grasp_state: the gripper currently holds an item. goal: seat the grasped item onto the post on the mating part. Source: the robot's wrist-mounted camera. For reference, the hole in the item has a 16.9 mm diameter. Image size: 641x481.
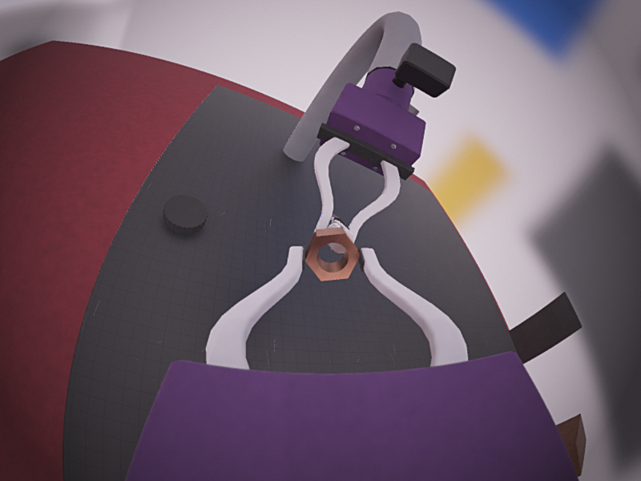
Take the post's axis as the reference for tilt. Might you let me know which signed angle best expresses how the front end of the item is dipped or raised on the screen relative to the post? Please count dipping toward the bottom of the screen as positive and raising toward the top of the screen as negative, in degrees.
-8.0°

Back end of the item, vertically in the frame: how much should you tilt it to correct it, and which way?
8.0°, up

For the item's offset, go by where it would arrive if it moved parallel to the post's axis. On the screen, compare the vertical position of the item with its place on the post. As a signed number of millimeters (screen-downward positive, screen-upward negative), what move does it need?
-3.7 mm

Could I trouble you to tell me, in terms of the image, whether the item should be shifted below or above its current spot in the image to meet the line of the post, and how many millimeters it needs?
Above, 3.7 mm

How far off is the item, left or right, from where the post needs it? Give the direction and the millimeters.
6.6 mm left

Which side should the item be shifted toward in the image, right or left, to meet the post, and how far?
Right, 6.6 mm

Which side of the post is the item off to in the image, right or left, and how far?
Left, 6.6 mm
